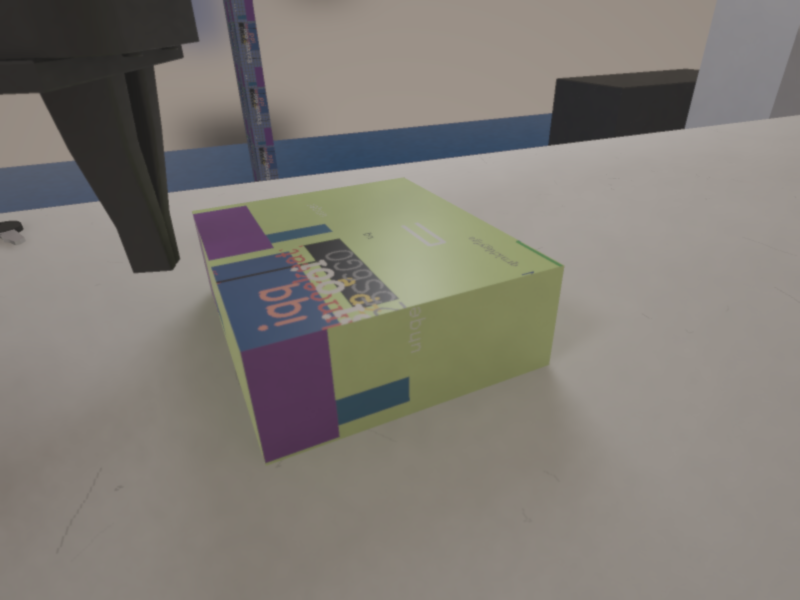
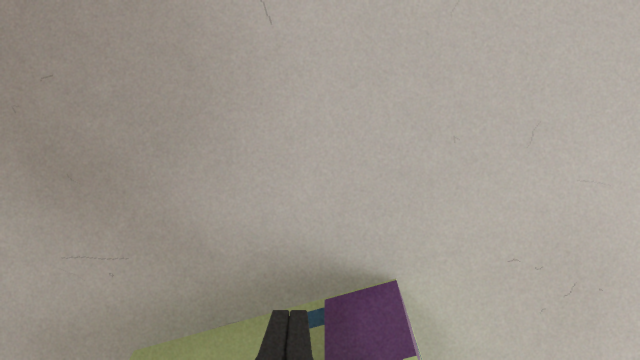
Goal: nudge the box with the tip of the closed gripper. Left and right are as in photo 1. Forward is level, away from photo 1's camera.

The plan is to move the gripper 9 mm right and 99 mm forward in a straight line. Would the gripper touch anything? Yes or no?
Yes
